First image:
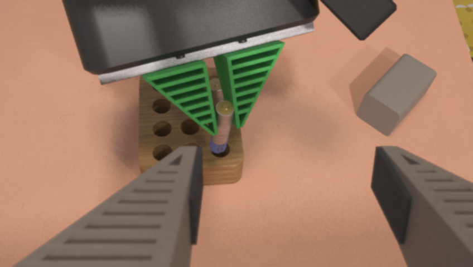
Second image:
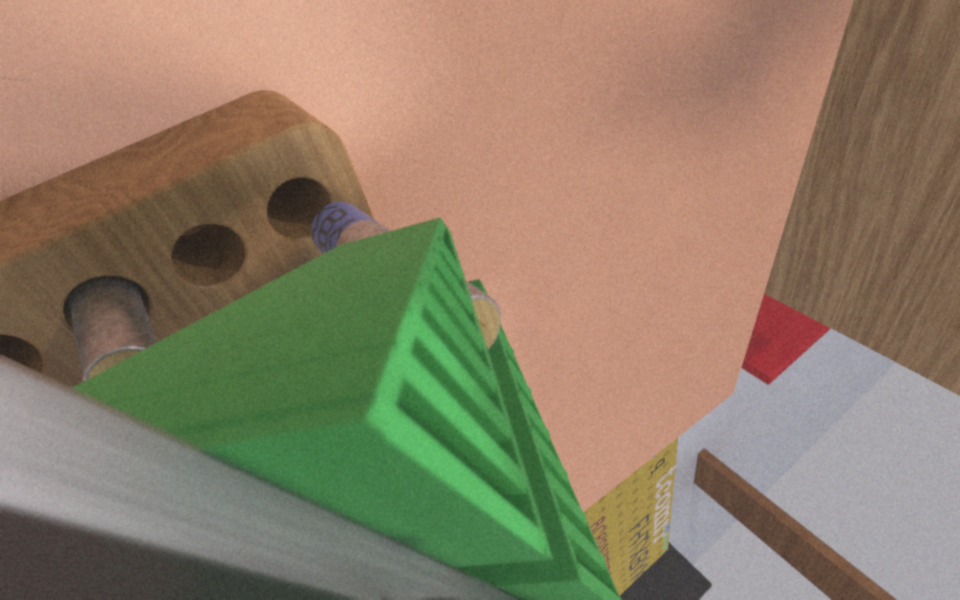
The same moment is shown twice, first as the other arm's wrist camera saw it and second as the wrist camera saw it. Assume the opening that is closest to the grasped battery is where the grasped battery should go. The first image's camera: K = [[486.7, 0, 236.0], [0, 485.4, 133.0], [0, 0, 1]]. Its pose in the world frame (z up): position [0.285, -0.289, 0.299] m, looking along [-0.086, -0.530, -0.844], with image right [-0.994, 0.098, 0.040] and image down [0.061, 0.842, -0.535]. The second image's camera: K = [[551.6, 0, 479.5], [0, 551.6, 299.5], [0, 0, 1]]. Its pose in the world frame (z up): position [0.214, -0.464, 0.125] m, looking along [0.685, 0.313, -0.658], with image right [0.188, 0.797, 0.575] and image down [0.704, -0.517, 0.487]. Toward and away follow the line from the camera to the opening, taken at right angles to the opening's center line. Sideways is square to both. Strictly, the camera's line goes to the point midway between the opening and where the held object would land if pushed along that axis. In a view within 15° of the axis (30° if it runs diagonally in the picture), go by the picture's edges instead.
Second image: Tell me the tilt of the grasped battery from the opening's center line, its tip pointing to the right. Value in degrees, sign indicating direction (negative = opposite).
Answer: -4

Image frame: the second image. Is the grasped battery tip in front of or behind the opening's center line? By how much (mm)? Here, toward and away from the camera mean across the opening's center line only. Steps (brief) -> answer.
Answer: The second image: tip at (337, 228), opening at (300, 209)
The first image: tip at (217, 146), opening at (220, 148)
Let g be the gap along the axis, d the offset away from the second image's camera, and s the offset to the right in the second image
s ≈ 2.5 mm
In the second image it looks 6.8 mm out along the axis: 0.5 g + 0.87 d - 0.02 s = 6.8
In the first image it looks 1.6 mm out along the axis: 0.51 g - 0.33 d - 0.8 s = 1.6
Solving: g = 8.9 mm, d = 2.8 mm
Answer: 2.8 mm behind
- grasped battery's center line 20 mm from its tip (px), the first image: (220, 130)
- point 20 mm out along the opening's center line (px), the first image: (220, 132)
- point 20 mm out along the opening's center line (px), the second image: (342, 253)
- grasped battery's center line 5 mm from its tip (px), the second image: (348, 236)
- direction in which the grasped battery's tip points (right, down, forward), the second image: [-0.59, -0.40, 0.70]
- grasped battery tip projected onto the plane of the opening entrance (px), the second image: (319, 210)
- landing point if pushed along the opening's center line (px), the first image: (217, 153)
